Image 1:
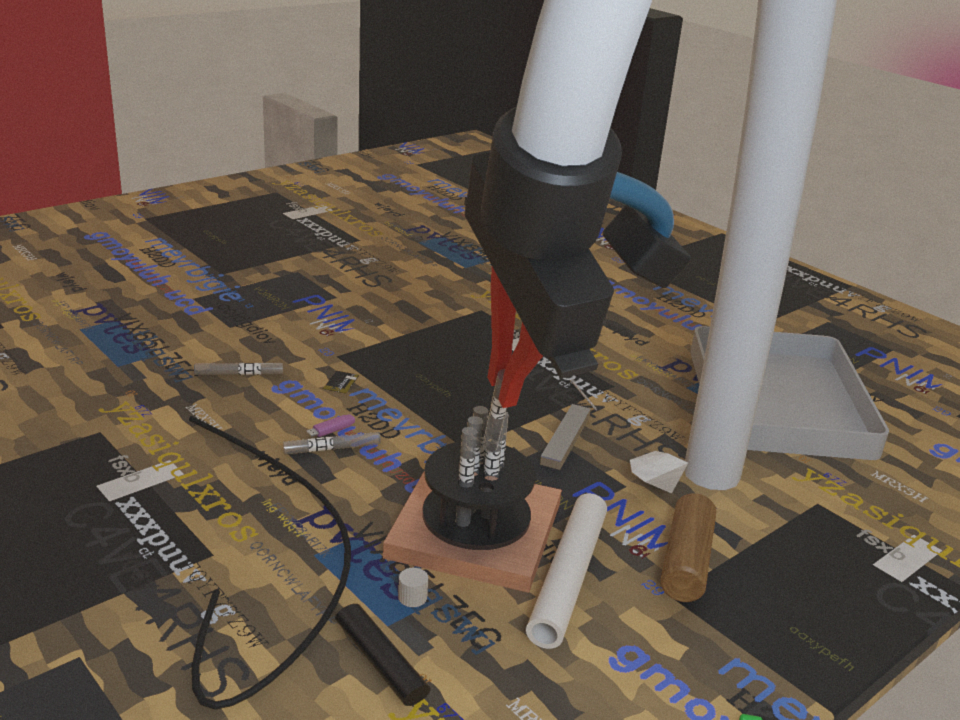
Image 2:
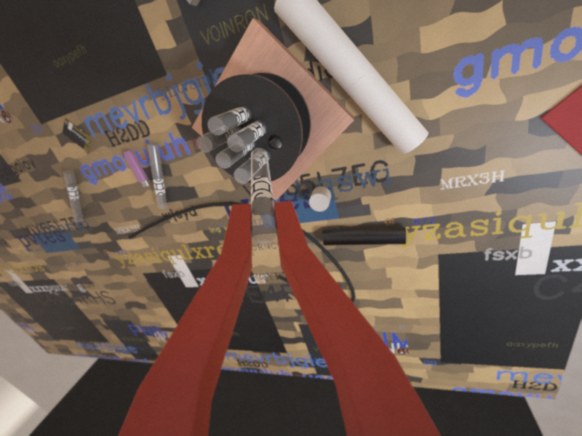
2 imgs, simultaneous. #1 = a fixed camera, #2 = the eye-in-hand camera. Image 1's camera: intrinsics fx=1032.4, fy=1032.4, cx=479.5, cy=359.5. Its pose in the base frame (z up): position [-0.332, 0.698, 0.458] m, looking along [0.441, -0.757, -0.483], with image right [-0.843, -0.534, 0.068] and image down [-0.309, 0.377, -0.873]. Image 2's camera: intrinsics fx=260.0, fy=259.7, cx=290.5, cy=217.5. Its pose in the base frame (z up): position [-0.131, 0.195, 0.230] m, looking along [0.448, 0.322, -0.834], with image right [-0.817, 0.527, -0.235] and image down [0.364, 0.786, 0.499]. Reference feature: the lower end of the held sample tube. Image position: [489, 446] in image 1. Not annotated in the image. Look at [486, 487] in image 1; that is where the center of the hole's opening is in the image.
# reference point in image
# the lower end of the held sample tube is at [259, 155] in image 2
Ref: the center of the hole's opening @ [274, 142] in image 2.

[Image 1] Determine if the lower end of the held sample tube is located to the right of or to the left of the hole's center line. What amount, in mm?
0 mm
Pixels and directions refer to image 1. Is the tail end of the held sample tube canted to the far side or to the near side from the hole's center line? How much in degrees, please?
21° to the near side
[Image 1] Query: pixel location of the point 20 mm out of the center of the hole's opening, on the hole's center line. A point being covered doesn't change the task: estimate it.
[488, 462]
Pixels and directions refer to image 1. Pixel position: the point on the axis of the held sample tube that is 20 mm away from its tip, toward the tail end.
[493, 428]
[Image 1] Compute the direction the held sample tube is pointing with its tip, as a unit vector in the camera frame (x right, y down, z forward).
[-0.12, 0.63, 0.76]
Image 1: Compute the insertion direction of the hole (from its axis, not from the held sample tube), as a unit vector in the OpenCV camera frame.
[-0.07, 0.87, 0.48]
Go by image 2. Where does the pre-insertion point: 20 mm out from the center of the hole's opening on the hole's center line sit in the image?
[265, 149]
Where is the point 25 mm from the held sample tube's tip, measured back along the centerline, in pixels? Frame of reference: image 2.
[260, 173]
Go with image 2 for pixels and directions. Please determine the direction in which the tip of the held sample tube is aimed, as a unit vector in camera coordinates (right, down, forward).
[-0.12, -0.59, 0.80]
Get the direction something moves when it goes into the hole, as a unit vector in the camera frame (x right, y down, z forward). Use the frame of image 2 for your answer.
[0.24, -0.50, 0.83]
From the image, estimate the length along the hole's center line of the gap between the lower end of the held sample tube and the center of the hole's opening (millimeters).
32
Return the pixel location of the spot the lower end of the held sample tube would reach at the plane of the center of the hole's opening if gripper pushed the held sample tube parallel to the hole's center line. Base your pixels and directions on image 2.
[274, 141]
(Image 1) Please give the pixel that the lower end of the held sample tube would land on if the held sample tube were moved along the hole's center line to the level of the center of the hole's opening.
[486, 486]
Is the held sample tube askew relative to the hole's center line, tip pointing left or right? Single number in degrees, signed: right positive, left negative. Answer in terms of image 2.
-21
